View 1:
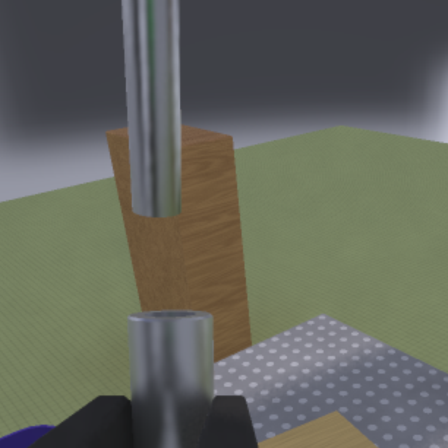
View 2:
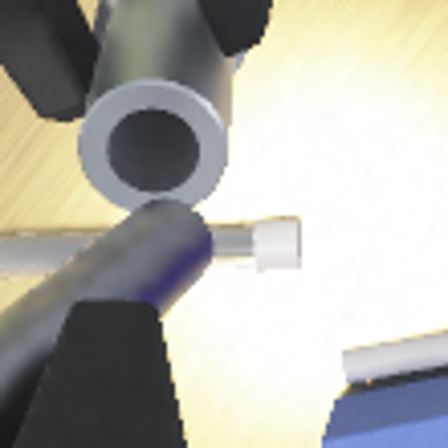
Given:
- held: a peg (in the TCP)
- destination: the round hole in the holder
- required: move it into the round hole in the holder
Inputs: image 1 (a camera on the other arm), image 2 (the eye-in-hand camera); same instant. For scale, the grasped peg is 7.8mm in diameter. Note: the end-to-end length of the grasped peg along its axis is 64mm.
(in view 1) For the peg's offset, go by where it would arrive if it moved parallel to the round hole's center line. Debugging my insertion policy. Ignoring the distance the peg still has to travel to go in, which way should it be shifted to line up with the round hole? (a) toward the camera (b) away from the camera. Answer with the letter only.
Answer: a
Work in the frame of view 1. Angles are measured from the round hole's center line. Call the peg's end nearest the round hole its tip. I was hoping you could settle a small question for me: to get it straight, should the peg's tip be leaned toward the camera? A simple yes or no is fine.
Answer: Yes
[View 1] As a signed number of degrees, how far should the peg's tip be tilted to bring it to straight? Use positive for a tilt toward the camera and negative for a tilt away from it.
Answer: +18°
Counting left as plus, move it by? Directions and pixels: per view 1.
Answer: -1.5 mm
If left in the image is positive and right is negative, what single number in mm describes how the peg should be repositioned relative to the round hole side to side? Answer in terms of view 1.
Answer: -1.5 mm
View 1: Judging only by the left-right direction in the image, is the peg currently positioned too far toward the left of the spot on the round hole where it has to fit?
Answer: Yes
